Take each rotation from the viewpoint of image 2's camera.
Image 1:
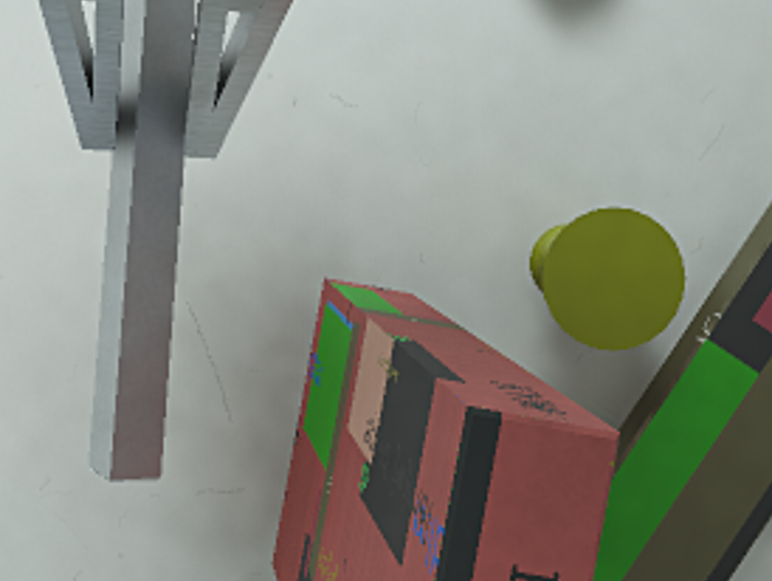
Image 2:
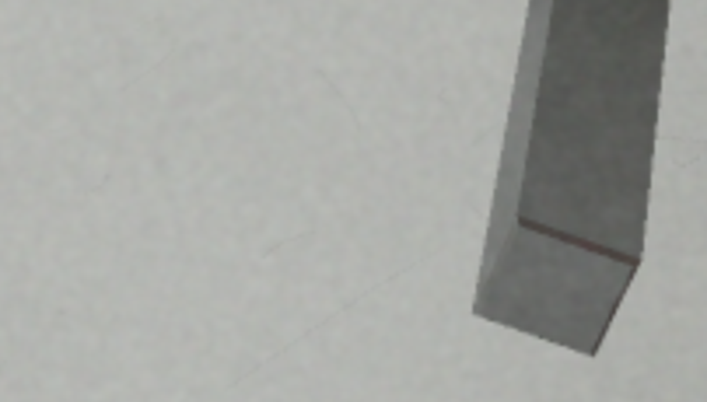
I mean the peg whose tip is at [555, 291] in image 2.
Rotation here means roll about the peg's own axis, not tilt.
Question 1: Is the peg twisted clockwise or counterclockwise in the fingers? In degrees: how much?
24° clockwise

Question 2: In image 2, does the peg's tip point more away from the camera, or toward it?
Toward
